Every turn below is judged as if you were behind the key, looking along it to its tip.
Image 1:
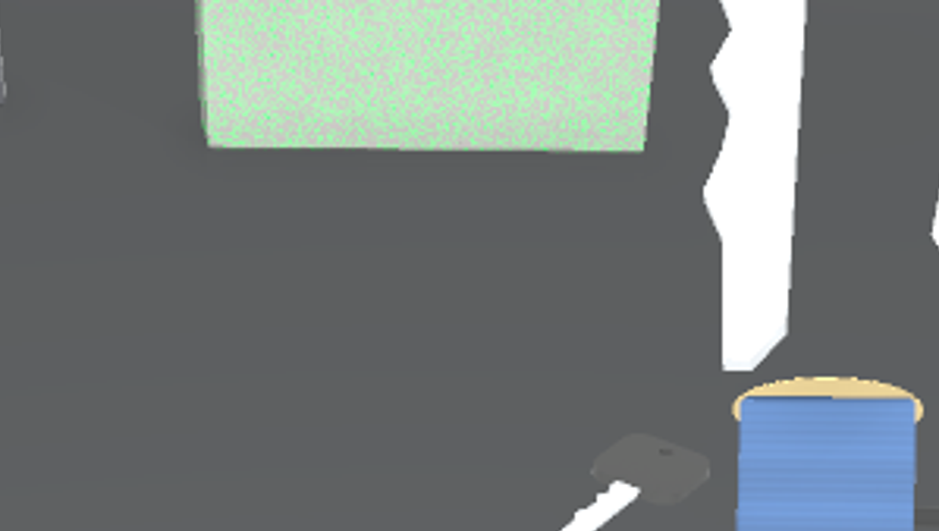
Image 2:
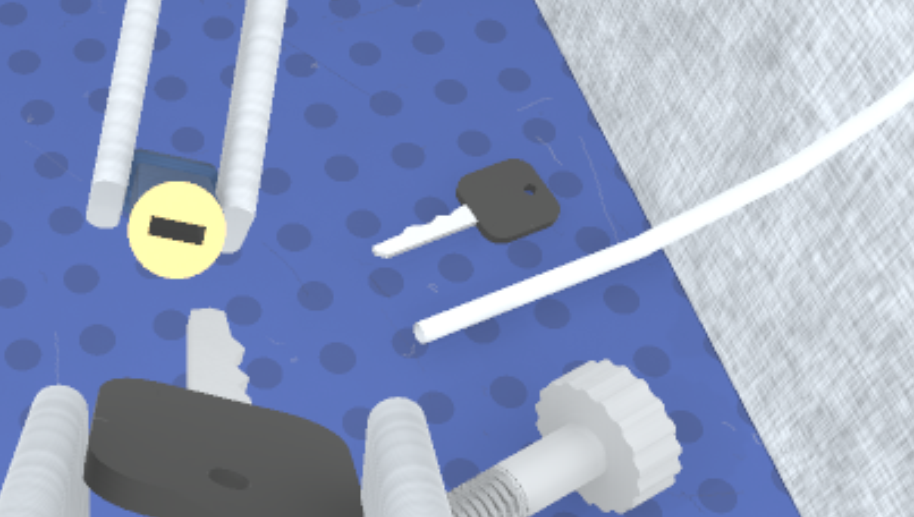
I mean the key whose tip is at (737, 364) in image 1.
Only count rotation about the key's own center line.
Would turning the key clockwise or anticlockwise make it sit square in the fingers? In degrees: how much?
Anticlockwise, 13 deg
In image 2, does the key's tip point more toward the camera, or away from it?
Away
